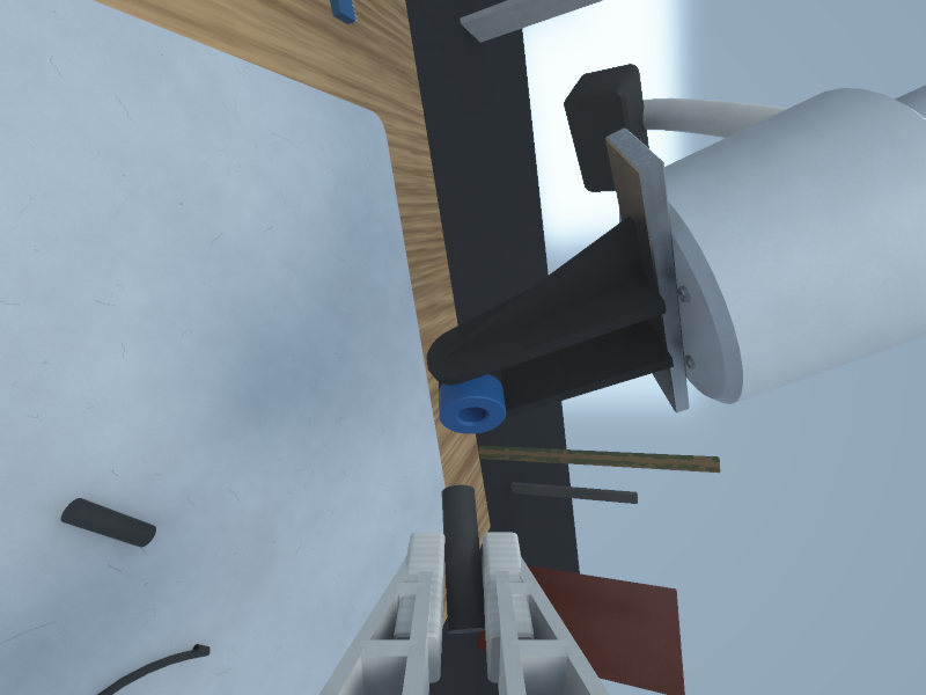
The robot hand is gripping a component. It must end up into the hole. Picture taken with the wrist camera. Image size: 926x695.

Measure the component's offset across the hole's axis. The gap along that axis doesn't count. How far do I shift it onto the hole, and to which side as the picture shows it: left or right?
6.1 mm to the right

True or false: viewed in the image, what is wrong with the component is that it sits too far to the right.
False

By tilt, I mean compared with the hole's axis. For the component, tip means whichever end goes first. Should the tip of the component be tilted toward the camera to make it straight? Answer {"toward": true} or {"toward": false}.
{"toward": false}

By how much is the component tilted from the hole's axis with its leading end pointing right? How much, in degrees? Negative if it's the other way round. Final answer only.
-1

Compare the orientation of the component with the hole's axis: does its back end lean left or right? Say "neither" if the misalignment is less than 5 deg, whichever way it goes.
neither

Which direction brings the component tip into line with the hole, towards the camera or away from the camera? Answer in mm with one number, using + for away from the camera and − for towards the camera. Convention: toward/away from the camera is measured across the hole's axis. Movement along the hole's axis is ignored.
5.1

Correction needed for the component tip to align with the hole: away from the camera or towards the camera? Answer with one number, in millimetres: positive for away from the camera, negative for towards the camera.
5.1
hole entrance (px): (472, 416)
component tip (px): (458, 491)
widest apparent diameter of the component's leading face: 33 px
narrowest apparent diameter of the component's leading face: 12 px
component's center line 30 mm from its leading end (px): (466, 608)
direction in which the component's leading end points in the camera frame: [-0.07, -0.79, 0.61]
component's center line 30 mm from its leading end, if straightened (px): (463, 606)
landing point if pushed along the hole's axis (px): (454, 409)
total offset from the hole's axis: 7.9 mm
